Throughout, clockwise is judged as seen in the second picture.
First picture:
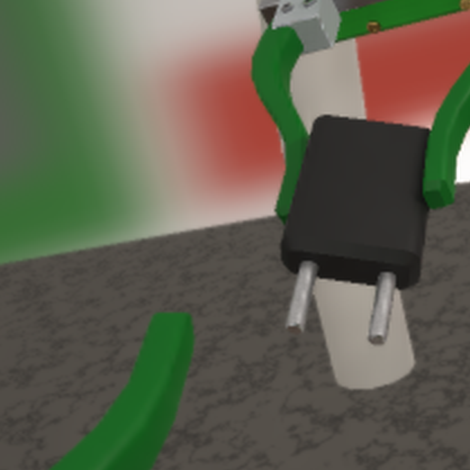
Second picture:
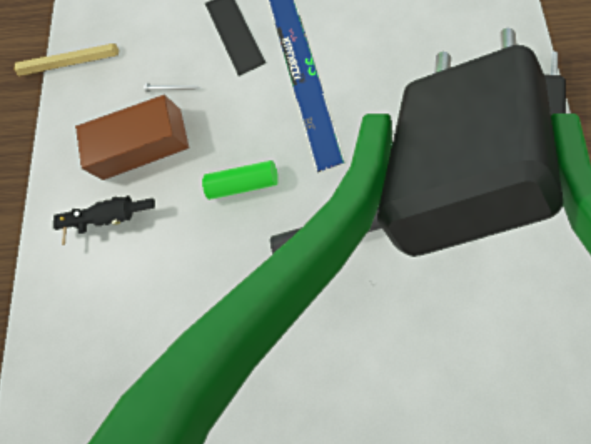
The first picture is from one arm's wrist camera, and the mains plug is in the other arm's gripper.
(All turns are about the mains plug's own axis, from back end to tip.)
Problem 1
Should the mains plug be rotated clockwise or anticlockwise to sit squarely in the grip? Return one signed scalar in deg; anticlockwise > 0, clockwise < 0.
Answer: -23
